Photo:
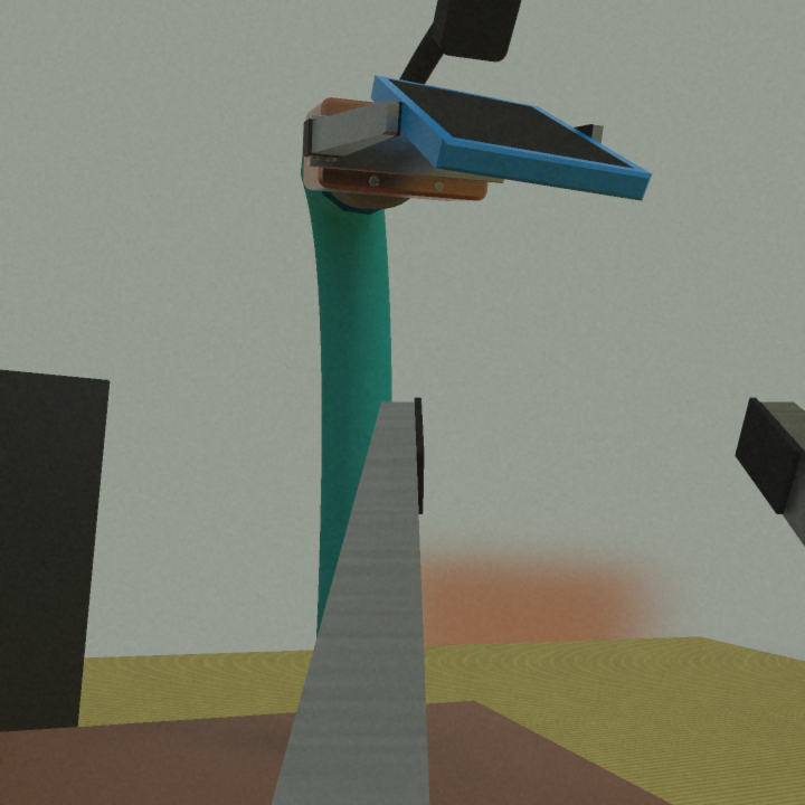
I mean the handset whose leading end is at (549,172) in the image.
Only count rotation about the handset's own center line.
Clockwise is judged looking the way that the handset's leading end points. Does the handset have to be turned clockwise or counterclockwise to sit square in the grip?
clockwise
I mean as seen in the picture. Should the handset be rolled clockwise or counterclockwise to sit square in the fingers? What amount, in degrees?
counterclockwise, 3°
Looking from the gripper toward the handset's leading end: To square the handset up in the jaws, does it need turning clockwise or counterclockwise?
clockwise
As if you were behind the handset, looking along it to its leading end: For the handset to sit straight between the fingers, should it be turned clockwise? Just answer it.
yes
